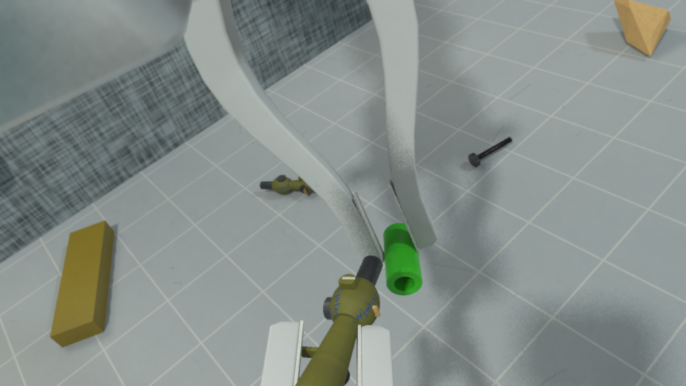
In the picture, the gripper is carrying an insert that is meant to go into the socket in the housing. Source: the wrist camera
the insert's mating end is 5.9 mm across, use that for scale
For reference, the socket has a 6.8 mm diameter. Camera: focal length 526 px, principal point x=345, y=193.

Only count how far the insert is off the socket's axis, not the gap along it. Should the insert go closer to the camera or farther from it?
Farther
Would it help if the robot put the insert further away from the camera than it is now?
Yes
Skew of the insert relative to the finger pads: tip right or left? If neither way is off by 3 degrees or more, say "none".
right
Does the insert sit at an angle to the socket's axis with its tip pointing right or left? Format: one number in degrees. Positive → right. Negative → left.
18
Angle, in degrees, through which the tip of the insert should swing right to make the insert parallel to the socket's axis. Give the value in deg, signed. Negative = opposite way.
-18
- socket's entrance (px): x=404, y=283
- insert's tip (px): x=373, y=262
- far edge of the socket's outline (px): x=404, y=291
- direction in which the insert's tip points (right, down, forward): [0.32, -0.57, 0.75]
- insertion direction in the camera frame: [0.01, -0.60, 0.80]
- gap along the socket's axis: 11 mm
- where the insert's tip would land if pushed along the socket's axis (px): x=372, y=237
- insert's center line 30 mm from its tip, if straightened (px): x=376, y=351
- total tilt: 18 degrees
